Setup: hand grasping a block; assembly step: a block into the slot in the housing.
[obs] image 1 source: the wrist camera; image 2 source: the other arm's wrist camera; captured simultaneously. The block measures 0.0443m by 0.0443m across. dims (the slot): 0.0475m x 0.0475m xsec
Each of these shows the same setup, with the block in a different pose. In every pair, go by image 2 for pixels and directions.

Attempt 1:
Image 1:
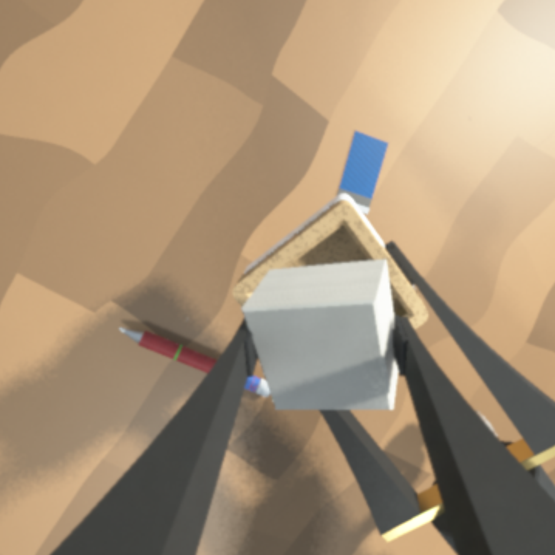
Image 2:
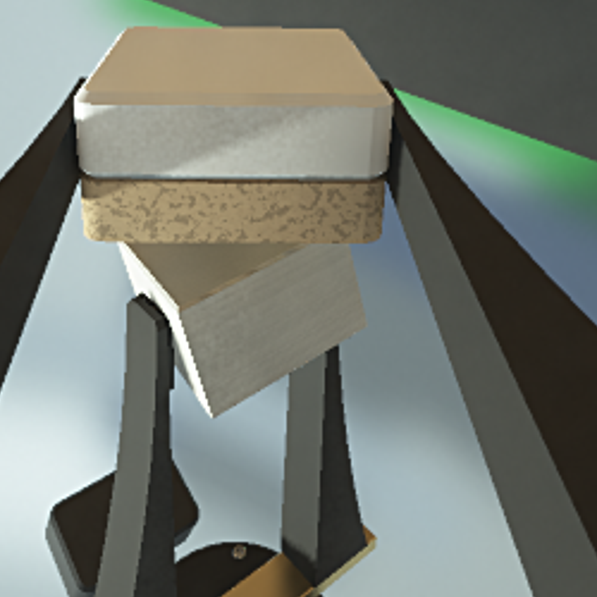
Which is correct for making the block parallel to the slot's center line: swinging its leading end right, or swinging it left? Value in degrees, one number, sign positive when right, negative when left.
15

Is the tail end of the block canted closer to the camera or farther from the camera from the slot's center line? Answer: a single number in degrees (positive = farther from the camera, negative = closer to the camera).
0

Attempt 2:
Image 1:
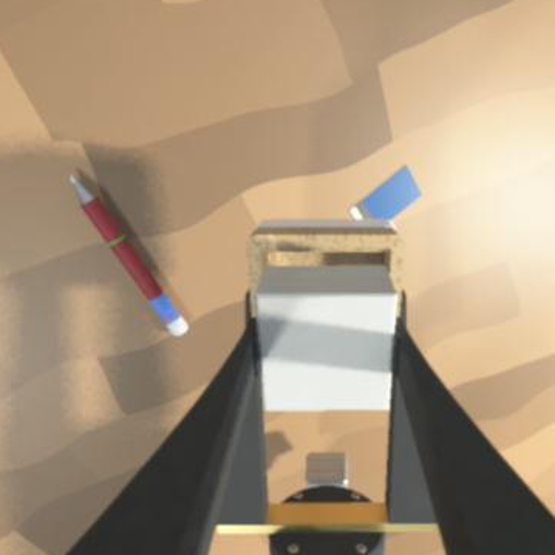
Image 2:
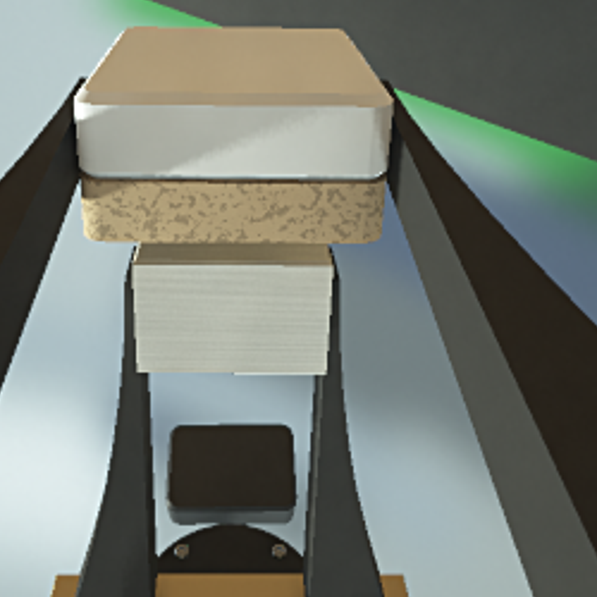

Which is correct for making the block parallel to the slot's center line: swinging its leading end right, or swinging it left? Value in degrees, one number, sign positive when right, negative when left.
0

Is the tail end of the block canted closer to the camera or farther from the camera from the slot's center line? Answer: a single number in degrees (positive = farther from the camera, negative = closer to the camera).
0

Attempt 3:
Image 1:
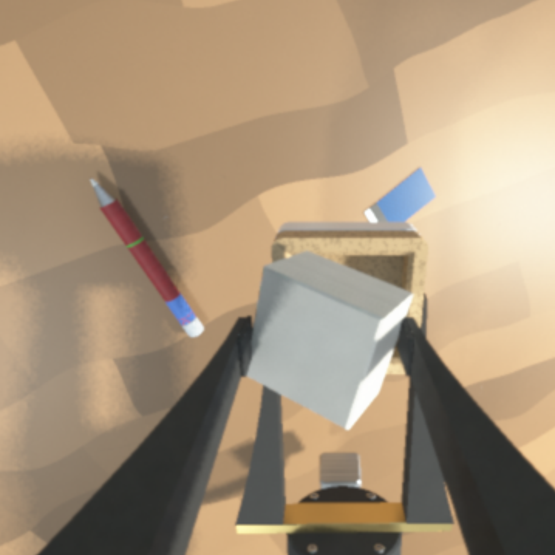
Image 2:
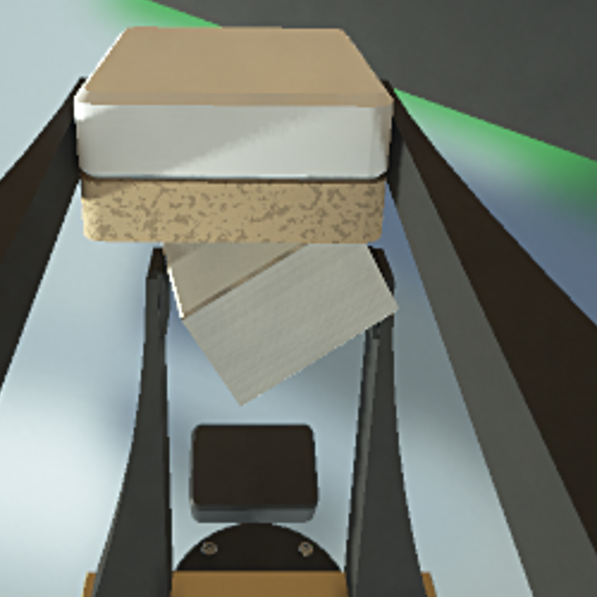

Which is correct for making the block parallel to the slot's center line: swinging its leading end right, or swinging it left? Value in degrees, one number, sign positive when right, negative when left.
27

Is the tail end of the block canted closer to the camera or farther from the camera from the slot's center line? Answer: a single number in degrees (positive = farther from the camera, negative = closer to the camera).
5

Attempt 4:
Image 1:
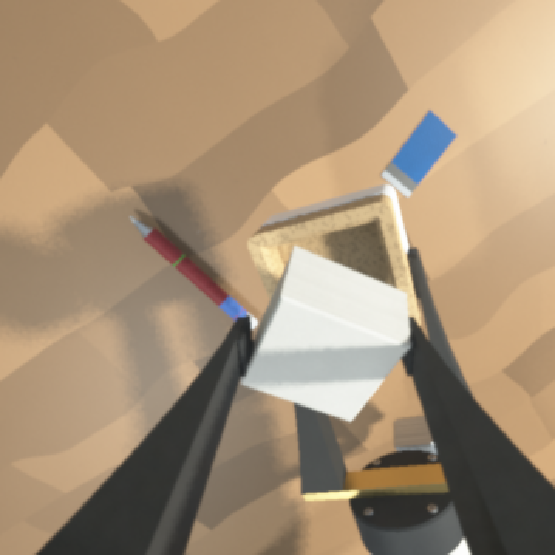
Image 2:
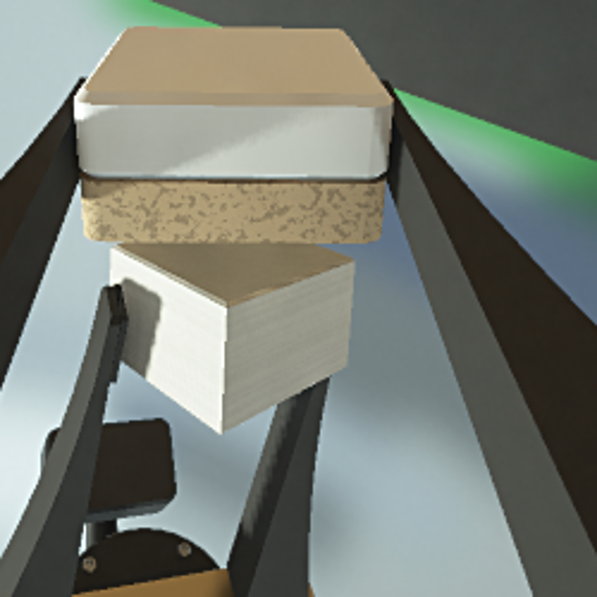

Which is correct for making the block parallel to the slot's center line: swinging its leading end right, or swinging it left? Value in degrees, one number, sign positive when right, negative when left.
-2

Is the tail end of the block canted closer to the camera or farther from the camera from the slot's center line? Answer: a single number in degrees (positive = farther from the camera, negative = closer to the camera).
-10
